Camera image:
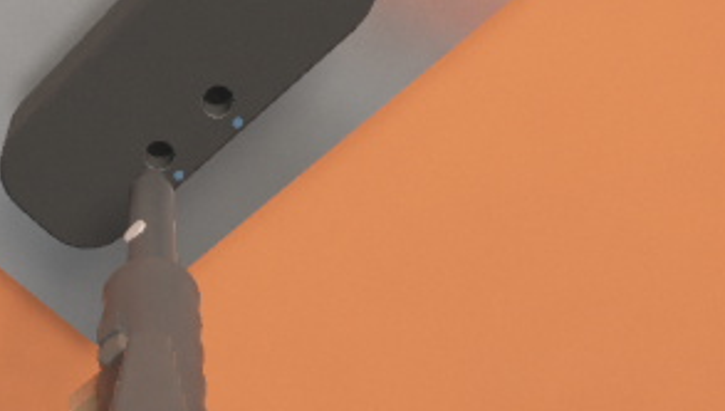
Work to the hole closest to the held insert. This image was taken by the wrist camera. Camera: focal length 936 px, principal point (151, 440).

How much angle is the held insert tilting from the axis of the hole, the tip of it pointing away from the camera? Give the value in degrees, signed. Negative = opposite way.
-1
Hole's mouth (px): (159, 155)
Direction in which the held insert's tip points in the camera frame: [0.00, -0.67, 0.74]
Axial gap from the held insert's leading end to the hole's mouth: 12.5 mm
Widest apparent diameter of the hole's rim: 29 px
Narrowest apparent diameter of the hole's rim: 28 px
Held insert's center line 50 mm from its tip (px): (151, 320)
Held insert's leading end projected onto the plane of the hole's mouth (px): (151, 155)
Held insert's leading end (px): (151, 181)
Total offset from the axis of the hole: 1.8 mm
